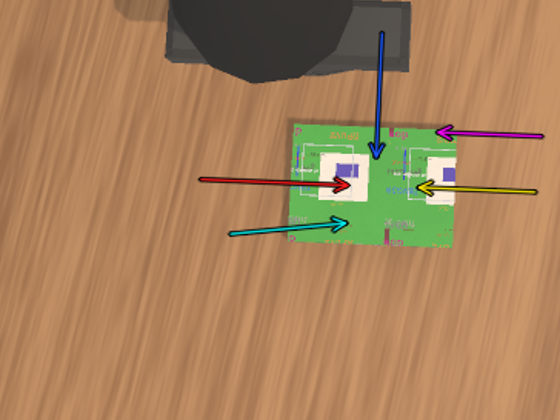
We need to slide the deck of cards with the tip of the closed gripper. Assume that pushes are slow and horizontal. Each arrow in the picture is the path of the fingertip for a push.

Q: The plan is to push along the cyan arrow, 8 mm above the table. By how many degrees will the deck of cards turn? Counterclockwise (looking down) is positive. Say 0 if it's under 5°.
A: 14
